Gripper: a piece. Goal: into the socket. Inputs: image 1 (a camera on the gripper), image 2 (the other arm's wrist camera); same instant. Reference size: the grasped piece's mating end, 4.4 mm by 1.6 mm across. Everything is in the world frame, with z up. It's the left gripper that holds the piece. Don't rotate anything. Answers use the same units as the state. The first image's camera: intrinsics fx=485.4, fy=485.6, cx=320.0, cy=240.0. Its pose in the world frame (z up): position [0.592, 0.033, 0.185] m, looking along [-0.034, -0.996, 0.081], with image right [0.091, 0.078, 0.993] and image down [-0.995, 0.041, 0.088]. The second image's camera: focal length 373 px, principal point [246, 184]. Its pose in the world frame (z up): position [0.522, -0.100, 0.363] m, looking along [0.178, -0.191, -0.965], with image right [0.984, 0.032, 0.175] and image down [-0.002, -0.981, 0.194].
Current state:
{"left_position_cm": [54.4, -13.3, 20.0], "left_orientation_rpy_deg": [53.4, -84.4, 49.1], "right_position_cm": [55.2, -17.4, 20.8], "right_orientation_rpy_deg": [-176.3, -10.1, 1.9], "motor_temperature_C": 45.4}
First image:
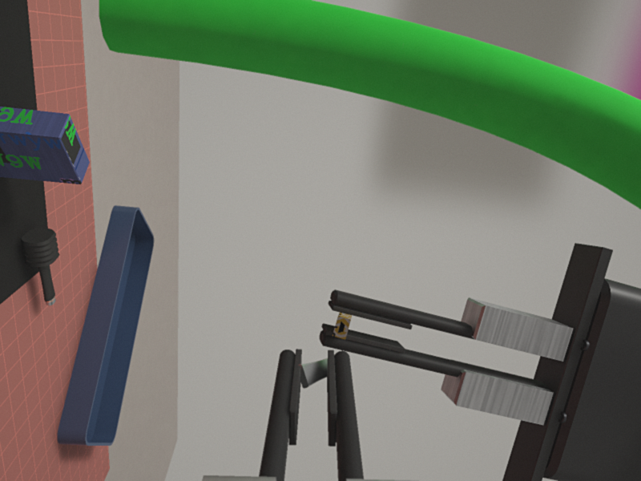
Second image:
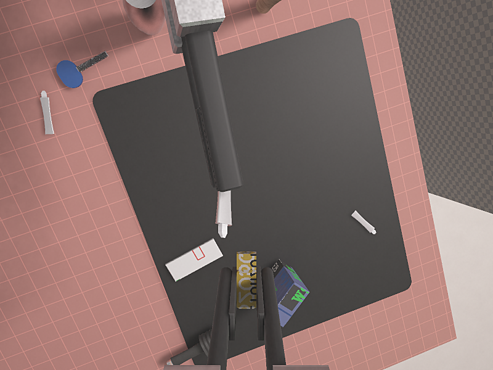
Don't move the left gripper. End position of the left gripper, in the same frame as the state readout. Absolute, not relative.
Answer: [54.4, -13.3, 20.0]
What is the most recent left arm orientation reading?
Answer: [53.4, -84.4, 49.1]
